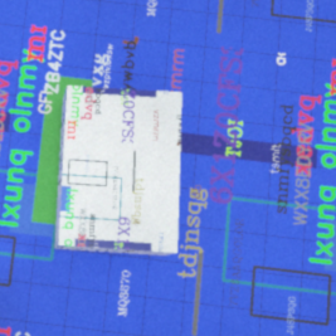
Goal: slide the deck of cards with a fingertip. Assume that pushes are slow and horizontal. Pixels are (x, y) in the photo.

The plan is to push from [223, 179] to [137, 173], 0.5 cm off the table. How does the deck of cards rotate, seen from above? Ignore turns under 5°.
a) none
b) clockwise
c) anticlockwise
a
